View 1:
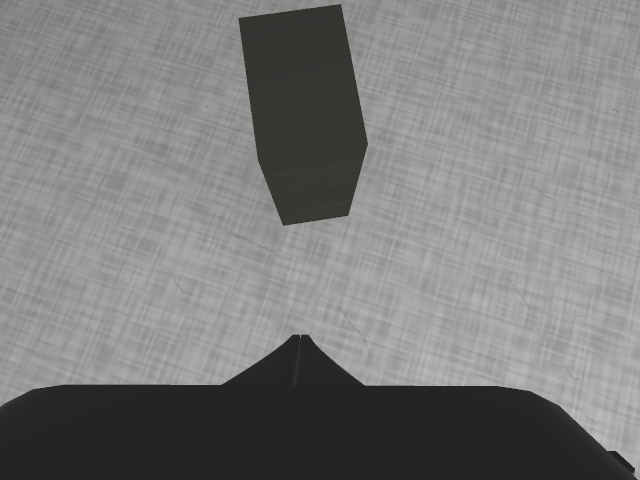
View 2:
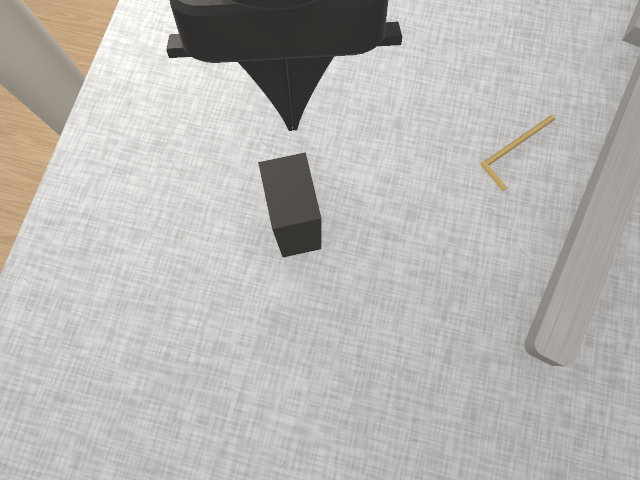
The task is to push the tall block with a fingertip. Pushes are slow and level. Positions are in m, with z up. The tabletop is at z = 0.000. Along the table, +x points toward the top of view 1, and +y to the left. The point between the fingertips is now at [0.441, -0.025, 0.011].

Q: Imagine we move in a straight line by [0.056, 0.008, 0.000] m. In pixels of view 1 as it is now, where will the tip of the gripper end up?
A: [280, 199]

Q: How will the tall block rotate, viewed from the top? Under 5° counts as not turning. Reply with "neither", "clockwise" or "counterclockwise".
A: clockwise

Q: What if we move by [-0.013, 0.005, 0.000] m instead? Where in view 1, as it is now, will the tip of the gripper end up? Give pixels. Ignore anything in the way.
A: [284, 399]

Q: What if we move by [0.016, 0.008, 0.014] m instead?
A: [272, 309]
